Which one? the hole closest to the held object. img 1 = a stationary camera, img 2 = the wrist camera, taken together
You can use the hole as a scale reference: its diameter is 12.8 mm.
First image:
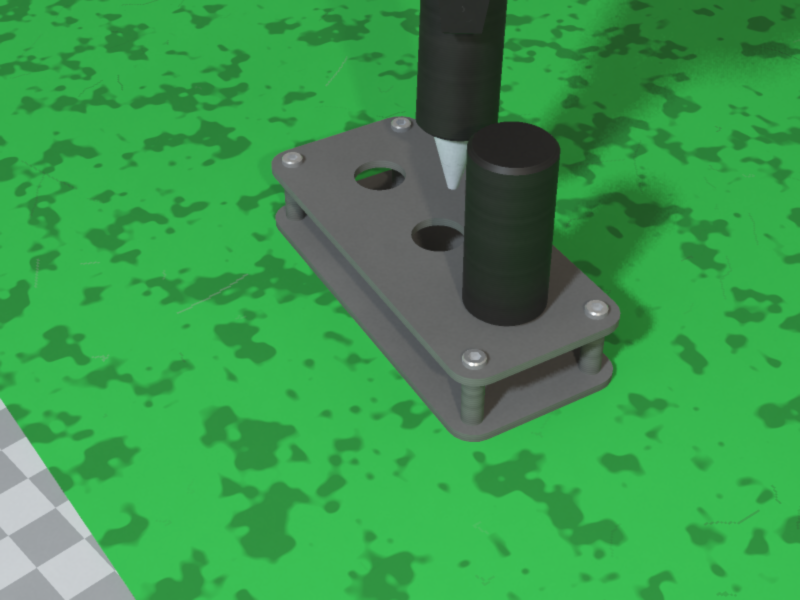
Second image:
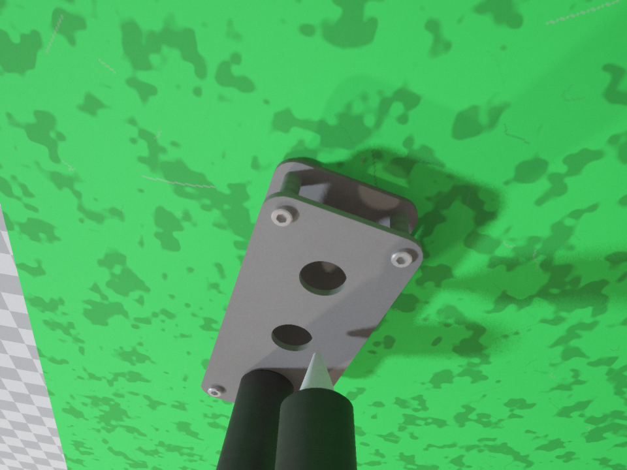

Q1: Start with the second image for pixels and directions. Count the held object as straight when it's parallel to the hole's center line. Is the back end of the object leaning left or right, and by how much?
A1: Right, 5°
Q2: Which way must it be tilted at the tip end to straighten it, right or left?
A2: right
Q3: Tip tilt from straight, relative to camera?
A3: 3° away from the camera.
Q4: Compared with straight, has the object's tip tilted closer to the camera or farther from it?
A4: Farther from the camera.
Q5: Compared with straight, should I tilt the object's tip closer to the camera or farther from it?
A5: Closer to the camera.
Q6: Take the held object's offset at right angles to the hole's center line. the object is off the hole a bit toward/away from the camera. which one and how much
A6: toward, 4.0 mm
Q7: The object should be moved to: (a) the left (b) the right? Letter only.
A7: a
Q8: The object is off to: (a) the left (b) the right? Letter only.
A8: b
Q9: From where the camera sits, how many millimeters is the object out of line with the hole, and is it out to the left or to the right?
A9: 8.4 mm, to the right
